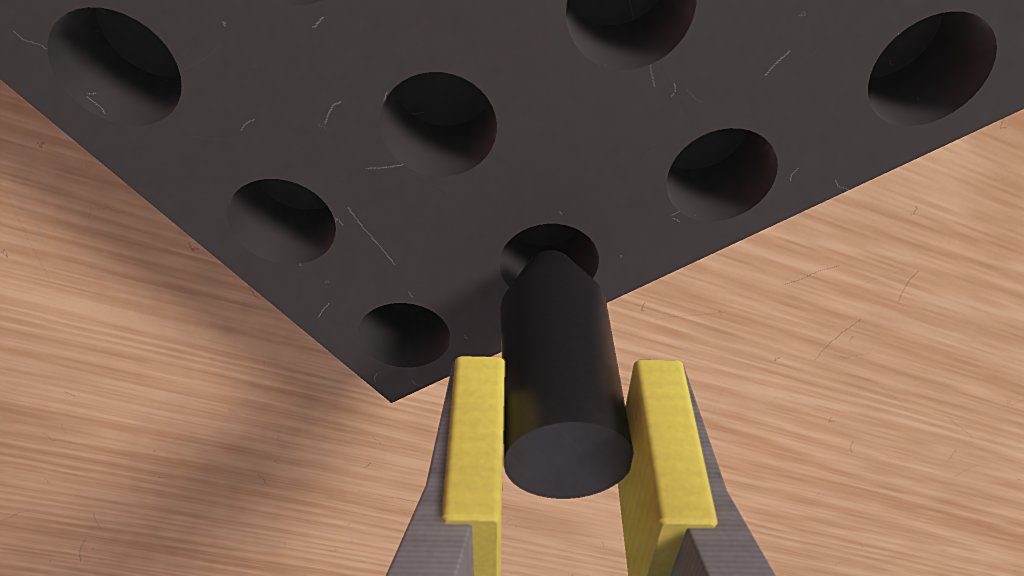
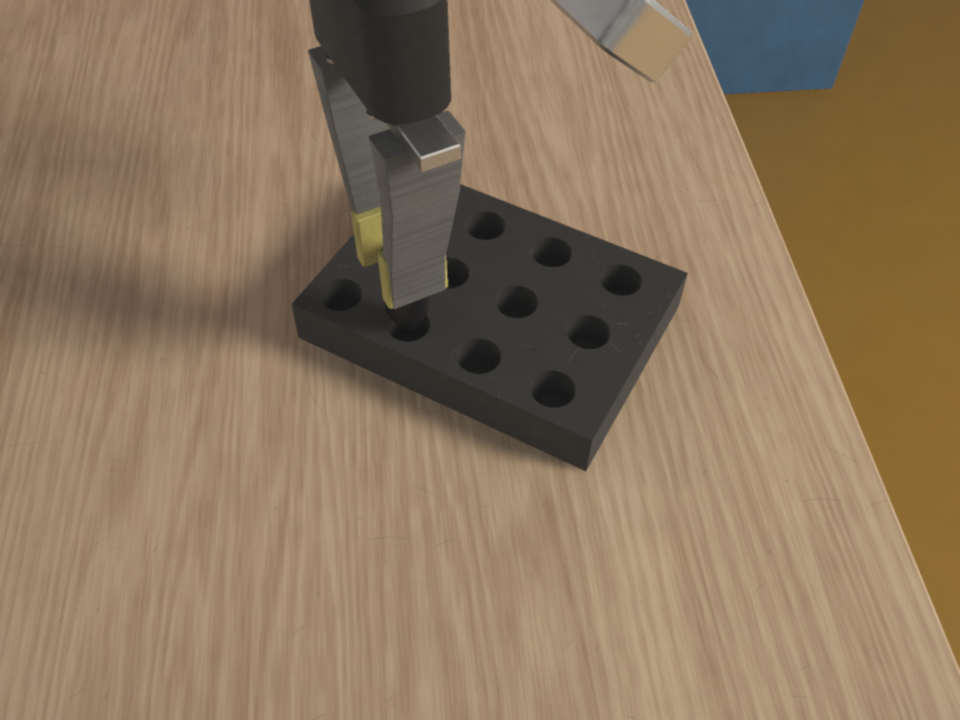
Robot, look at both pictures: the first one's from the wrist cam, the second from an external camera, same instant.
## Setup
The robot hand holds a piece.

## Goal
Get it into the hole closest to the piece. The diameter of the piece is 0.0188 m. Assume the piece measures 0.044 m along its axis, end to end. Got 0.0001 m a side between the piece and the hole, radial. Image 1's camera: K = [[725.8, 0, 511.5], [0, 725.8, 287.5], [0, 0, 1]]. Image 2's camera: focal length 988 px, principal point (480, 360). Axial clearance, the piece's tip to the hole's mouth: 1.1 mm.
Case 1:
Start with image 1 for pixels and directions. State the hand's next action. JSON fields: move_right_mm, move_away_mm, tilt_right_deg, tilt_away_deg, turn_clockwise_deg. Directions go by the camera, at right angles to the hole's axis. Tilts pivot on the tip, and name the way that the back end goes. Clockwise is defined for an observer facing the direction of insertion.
{"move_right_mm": 0.0, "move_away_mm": 0.0, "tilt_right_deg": 0, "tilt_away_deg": 0, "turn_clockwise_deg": 0}
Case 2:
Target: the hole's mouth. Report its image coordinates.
(549, 263)
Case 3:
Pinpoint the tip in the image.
(549, 267)
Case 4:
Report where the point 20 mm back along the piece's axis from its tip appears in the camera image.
(556, 344)
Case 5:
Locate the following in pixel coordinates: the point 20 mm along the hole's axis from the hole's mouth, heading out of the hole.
(556, 339)
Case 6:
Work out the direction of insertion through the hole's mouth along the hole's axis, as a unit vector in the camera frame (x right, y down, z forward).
[-0.02, -0.67, 0.75]
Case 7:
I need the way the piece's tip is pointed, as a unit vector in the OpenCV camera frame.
[-0.03, -0.66, 0.75]
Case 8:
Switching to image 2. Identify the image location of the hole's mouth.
(408, 324)
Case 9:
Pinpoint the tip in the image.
(408, 322)
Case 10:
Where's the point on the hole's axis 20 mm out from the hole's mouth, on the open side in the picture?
(406, 294)
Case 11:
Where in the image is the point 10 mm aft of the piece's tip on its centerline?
(407, 307)
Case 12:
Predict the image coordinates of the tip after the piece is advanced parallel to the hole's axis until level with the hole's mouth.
(408, 324)
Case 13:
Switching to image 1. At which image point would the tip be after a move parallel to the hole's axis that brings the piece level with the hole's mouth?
(548, 263)
